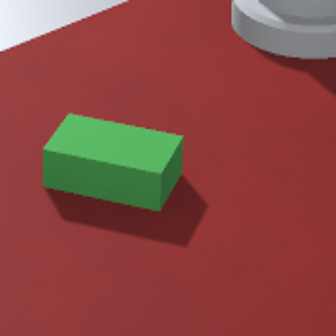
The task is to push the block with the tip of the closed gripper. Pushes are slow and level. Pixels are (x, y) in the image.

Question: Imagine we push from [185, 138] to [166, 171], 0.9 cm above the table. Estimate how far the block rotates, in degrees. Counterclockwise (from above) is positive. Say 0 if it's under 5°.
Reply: -27
